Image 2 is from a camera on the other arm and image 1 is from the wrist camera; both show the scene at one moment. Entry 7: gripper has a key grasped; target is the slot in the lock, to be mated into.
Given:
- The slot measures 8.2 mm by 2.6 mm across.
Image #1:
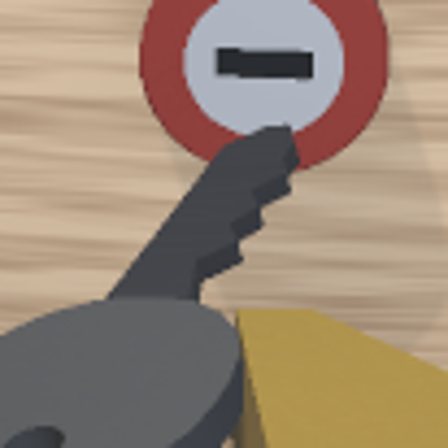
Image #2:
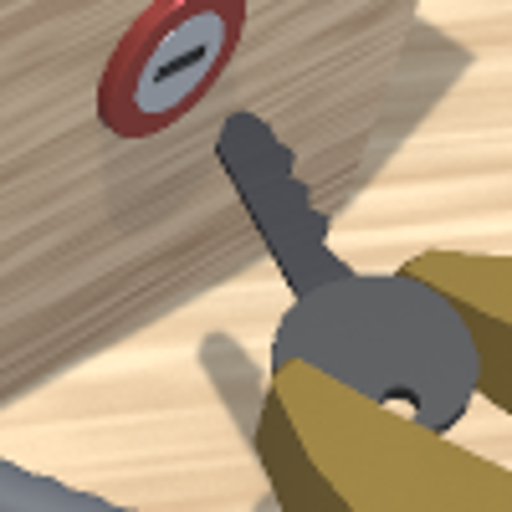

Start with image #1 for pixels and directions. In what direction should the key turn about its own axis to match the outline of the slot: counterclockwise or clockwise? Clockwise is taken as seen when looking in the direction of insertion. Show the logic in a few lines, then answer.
Across its tip, its midline runs from (277, 125) to (283, 145)
Matched to the slot, that would run from (280, 125) to (280, 144)
So it's rolled about 17° counterclockwise
Final answer: clockwise
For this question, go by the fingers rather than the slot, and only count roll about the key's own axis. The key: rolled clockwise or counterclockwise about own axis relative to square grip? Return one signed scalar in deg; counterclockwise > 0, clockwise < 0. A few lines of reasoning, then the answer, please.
Across its tip, its midline runs from (277, 125) to (283, 145)
Square in the fingers, that would run from (281, 125) to (279, 144)
So it's rolled about 20° counterclockwise
Final answer: 20
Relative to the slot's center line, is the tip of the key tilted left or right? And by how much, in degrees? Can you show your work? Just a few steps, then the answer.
Tip at (280, 135)
30 mm back along its center line: (118, 359)
If it were straight, that would be at (270, 327)
The difference has a component of 152.2 px left
At about 15.76 px/mm, that's 152.2 / 15.76 = 9.7 mm
Its tail end leans asin(9.7 / 30) = 19° that way, so its tip points right
Final answer: right, 19 degrees
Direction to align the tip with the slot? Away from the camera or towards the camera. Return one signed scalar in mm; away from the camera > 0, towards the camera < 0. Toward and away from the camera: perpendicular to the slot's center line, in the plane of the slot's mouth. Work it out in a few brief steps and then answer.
Image #1: tip at (280, 135), slot at (264, 63)
Image #2: tip at (235, 117), slot at (179, 63)
Let g be the gap along the axis, d the offset away from image #1's camera, and s the offset to the right in image #1
s ≈ 1.6 mm
In image #1 it looks 5.6 mm out along the axis: 0.36 g + 0.93 d - 0.02 s = 5.6
In image #2 it looks 8.7 mm out along the axis: 0.89 g + 0.31 d + 0.33 s = 8.7
Solving: g = 8.2 mm, d = 2.9 mm
Final answer: -2.9
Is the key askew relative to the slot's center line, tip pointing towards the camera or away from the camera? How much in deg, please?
towards, 9 degrees
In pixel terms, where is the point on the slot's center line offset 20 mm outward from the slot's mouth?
(256, 164)
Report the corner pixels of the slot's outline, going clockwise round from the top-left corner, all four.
(215, 47), (313, 51), (312, 79), (215, 76)
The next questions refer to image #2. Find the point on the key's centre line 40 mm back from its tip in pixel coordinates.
(394, 402)
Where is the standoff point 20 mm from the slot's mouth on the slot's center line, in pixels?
(309, 163)
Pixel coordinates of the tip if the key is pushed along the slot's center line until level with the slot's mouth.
(184, 77)
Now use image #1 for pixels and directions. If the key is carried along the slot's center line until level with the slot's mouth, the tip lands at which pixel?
(281, 96)
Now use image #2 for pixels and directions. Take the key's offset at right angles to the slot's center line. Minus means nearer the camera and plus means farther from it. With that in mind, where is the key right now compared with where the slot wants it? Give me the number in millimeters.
+3.2 mm
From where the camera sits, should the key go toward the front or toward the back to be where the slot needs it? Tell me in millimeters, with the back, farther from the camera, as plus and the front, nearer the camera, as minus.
-3.2 mm
